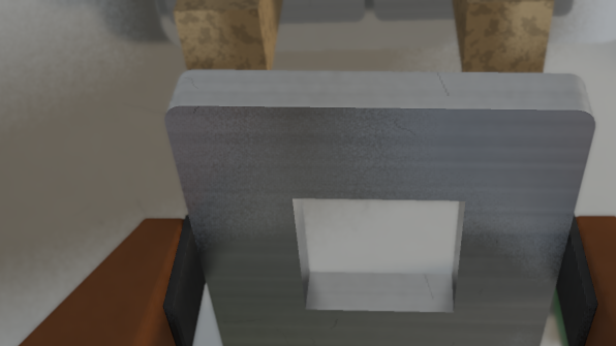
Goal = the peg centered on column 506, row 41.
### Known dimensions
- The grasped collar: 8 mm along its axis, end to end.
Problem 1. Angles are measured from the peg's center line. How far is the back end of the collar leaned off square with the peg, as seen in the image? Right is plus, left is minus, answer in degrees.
-2°
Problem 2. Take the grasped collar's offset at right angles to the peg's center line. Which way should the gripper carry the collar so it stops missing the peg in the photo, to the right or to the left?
It should carry it to the right.
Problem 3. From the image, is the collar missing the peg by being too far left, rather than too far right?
Yes
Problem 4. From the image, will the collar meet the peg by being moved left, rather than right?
No
